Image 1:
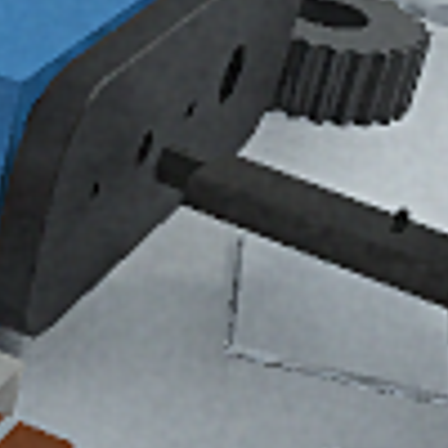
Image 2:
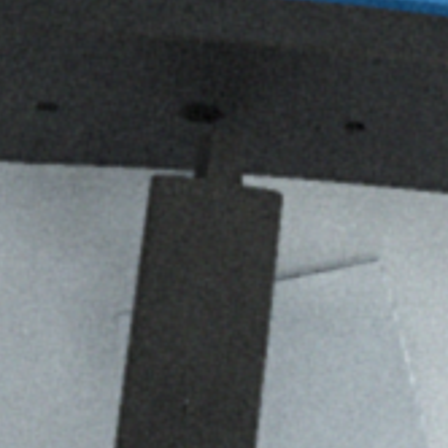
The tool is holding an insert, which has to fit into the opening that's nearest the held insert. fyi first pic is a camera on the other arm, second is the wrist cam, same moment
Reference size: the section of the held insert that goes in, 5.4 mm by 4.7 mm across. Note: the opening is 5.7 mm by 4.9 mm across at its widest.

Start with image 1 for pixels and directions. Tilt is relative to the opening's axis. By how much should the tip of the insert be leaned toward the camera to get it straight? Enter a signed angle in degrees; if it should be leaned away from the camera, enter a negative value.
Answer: 3°
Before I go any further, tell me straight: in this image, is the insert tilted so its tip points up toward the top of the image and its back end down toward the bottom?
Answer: Yes
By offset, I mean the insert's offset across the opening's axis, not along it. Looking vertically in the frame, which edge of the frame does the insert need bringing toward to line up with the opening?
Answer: The top edge
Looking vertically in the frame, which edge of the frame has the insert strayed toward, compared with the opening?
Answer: The bottom edge
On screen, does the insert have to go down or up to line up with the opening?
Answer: Up
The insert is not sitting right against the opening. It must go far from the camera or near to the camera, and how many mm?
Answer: Near to the camera, by 3.2 mm.
